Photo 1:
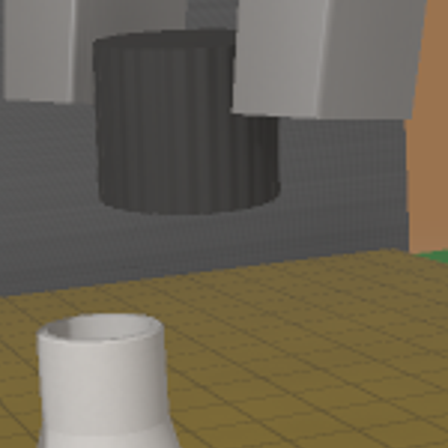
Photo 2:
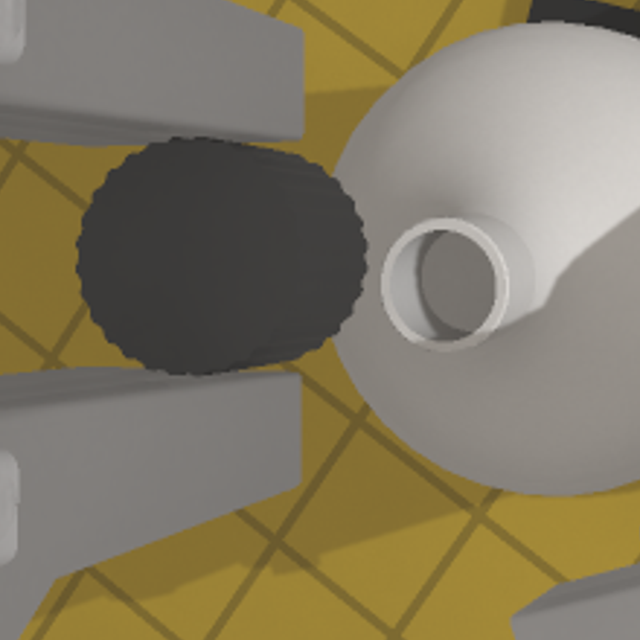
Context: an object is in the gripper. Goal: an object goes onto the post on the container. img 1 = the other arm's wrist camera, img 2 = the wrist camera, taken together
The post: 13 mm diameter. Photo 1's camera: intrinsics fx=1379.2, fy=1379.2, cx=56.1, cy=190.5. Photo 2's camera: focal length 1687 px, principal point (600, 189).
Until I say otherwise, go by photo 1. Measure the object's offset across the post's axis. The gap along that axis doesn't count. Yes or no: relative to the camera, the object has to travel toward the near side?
Yes

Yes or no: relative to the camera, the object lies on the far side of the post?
Yes

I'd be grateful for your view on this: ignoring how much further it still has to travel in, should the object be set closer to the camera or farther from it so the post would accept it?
closer

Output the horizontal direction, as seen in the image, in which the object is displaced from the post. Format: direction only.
right

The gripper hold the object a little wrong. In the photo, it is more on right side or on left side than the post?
Right side

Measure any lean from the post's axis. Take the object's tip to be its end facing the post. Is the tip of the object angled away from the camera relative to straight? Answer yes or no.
yes

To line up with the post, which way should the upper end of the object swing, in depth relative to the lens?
Away from the lens

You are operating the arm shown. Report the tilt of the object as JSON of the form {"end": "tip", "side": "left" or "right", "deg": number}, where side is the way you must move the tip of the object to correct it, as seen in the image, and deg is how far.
{"end": "tip", "side": "right", "deg": 2}

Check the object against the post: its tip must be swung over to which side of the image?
Right

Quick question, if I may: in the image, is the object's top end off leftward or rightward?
It is off 2° rightward.
